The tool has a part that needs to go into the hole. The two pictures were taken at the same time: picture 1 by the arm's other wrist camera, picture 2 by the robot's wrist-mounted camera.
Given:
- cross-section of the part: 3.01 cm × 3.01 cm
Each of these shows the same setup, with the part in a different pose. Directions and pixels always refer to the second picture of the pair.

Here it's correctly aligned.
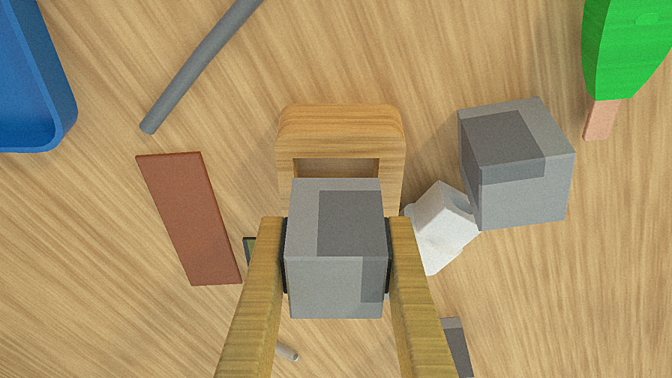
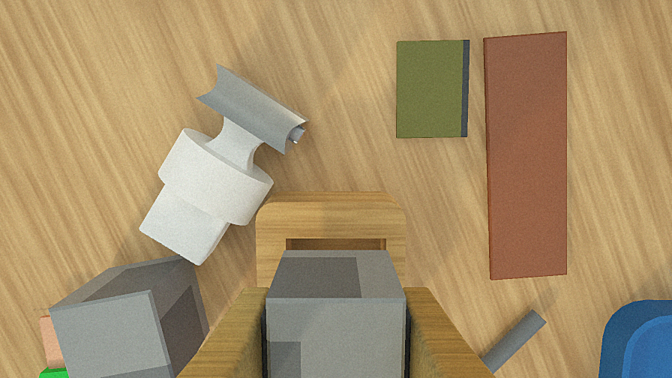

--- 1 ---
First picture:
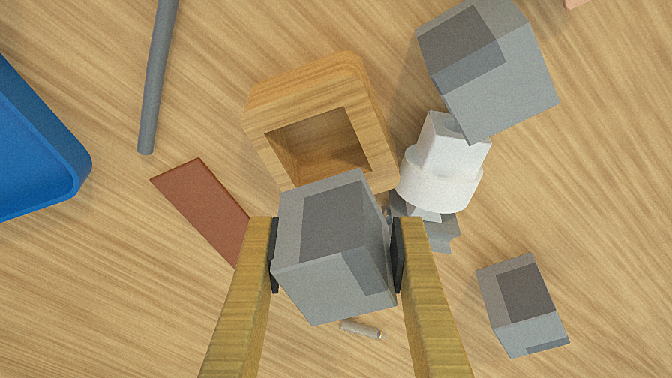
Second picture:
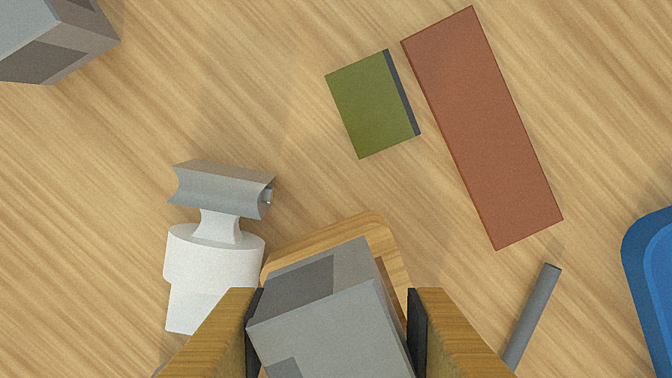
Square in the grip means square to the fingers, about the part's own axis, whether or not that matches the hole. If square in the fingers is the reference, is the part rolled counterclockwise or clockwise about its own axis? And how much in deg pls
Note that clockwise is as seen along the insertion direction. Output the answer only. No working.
Counterclockwise, 22°
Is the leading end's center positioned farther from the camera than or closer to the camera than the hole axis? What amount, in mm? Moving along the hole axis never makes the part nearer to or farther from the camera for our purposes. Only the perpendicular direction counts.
Closer, 13 mm
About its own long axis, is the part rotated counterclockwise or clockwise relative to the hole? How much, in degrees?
0°
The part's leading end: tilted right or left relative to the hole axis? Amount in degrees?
0°
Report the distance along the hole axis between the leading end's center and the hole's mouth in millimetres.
17 mm

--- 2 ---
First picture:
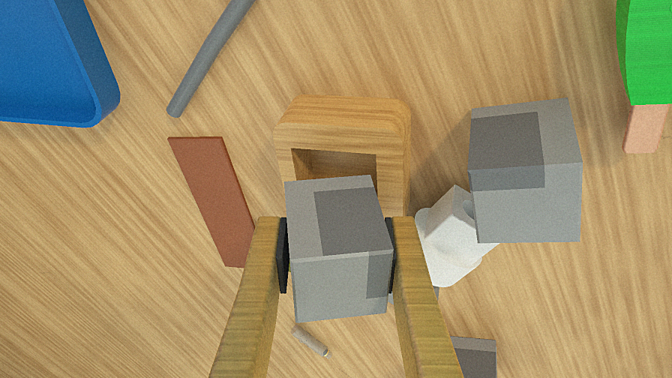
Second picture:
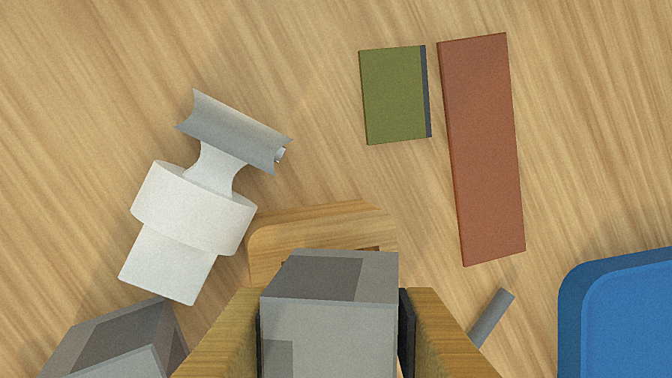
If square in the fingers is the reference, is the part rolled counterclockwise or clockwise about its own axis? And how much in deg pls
0°
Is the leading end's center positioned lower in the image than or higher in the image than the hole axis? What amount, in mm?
Higher, 4 mm
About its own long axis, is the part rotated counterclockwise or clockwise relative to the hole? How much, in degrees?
Clockwise, 5°
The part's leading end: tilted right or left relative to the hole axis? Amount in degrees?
Right, 22°
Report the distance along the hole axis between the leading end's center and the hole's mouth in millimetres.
9 mm
